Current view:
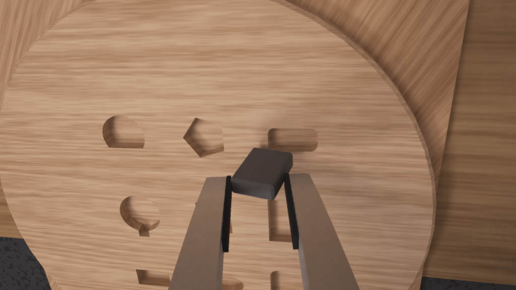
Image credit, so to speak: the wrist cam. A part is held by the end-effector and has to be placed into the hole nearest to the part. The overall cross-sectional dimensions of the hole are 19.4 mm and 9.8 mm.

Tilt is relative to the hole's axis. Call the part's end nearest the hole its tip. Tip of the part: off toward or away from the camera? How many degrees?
Toward, 10°

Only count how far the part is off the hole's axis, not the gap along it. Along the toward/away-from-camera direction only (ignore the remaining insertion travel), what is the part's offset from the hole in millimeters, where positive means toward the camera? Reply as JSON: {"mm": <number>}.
{"mm": -6}

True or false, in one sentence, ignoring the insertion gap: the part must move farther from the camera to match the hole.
False, it must not move farther from the camera.

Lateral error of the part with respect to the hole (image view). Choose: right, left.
Left

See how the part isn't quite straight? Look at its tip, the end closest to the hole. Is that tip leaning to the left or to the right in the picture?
Right

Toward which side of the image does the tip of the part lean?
Right

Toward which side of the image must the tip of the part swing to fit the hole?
Left
